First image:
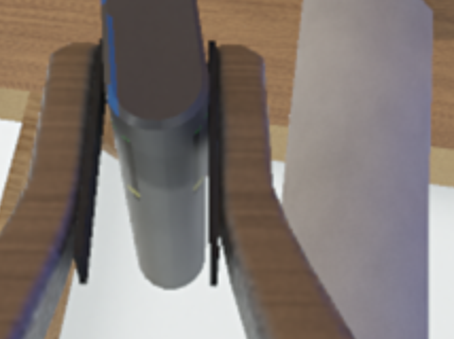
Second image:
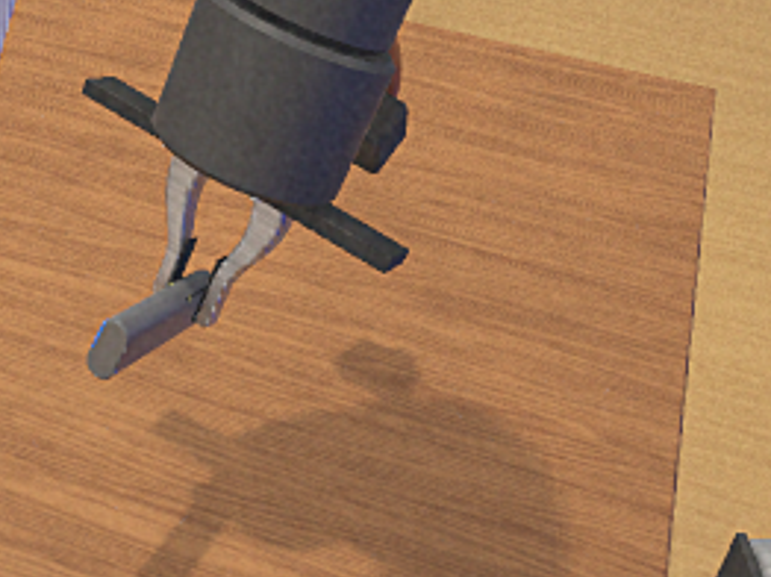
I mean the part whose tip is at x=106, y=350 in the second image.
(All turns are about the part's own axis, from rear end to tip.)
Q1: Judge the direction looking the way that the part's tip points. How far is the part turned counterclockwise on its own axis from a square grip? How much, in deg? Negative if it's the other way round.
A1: 8
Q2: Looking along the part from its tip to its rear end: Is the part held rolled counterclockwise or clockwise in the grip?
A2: clockwise
